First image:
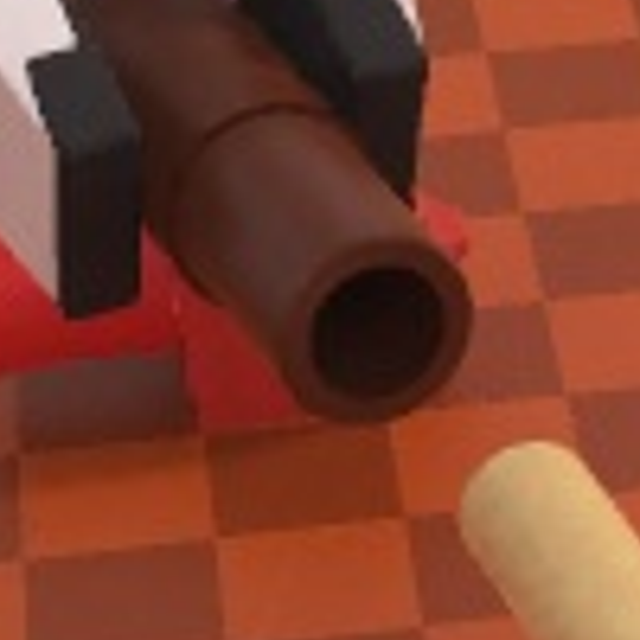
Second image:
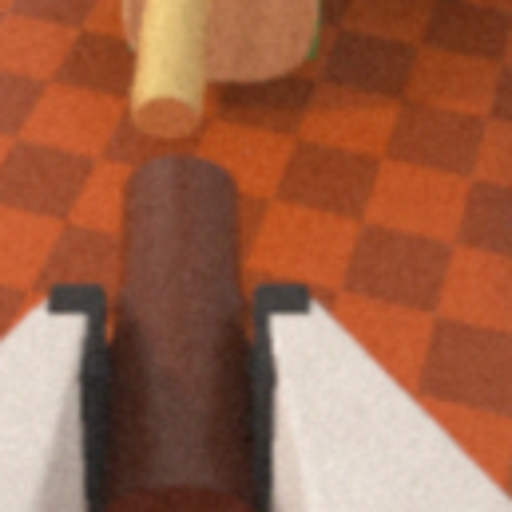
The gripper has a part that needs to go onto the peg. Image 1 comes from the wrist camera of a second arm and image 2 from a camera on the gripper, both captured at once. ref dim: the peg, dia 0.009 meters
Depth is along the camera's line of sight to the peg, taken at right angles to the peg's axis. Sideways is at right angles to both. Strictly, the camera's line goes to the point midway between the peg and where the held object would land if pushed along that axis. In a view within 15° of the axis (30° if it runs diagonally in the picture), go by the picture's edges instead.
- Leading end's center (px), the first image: [378, 333]
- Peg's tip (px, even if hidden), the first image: [521, 498]
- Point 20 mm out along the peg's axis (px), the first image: [410, 344]
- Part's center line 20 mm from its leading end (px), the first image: [260, 195]
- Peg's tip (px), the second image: [165, 117]
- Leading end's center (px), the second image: [180, 195]
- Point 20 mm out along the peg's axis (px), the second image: [152, 235]
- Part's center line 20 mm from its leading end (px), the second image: [179, 332]
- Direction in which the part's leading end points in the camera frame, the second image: [0.00, -0.81, 0.59]
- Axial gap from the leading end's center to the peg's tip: 16.6 mm
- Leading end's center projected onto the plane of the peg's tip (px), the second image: [189, 97]
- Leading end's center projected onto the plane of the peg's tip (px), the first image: [469, 463]
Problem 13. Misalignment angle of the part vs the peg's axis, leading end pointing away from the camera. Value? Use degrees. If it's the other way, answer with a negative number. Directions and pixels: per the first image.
1
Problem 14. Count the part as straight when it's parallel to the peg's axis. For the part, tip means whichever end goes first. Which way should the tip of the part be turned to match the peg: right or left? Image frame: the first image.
Left
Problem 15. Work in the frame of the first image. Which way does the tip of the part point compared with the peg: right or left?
Right
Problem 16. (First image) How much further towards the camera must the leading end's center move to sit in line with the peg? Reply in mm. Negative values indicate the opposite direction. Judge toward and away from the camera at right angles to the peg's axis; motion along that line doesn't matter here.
-4.5
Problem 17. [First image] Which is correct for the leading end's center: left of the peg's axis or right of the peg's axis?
Left
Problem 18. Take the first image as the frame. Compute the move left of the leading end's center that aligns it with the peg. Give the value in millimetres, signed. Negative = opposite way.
-1.4
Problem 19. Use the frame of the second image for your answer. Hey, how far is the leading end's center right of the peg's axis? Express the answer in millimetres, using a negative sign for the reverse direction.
2.8
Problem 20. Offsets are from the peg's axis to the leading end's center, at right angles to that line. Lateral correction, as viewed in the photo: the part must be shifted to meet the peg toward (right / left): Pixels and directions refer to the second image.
Left
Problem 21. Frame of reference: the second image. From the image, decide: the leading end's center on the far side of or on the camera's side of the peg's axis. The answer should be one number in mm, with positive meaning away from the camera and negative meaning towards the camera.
-3.8
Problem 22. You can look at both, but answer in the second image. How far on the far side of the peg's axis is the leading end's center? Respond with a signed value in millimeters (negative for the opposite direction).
-3.8
